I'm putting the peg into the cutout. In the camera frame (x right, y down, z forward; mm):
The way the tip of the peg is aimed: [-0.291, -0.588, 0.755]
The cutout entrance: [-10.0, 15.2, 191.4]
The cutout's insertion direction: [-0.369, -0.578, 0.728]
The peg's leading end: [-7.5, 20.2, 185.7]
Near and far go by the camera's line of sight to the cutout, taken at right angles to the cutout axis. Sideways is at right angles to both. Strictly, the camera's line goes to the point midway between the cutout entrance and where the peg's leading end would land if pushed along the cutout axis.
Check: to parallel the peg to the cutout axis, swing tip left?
yes

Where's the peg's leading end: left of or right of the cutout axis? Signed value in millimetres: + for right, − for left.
-0.6

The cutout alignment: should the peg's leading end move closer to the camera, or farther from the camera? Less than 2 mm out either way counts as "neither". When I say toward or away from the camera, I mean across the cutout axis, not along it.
neither

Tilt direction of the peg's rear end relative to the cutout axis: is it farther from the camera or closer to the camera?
closer
